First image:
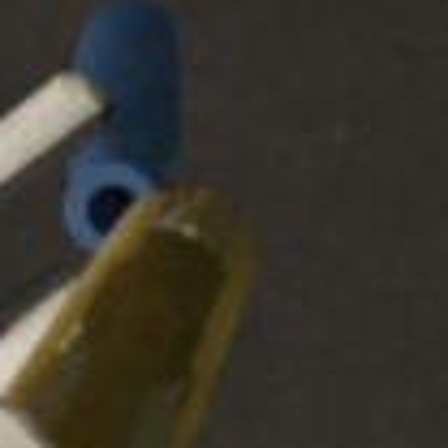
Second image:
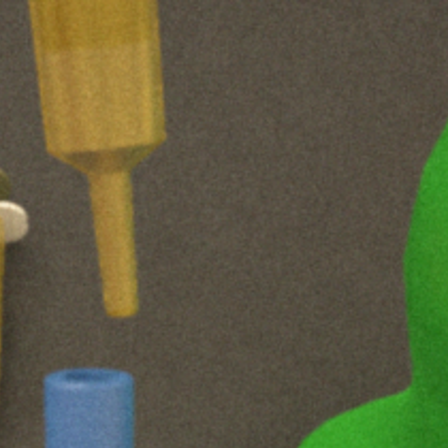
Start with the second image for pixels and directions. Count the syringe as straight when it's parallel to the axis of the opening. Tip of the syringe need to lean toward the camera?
Yes
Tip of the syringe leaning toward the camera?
No
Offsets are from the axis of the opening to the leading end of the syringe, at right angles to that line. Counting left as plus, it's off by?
-4.2 mm
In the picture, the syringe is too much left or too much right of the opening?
Too much right
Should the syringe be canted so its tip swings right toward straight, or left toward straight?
Left
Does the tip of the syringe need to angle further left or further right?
Further left
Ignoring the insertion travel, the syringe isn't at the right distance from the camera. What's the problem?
It's too far from the camera.
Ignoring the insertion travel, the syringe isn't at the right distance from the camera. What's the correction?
Bring it closer to the camera.
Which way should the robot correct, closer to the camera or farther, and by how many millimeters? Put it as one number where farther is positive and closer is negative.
-9.6 mm
